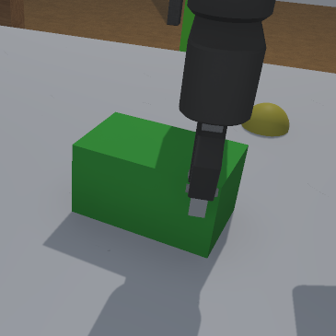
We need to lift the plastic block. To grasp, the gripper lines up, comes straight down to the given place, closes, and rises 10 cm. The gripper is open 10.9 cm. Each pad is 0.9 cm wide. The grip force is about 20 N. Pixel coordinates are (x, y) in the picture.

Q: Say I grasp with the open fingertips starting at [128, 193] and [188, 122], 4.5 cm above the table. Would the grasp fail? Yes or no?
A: No
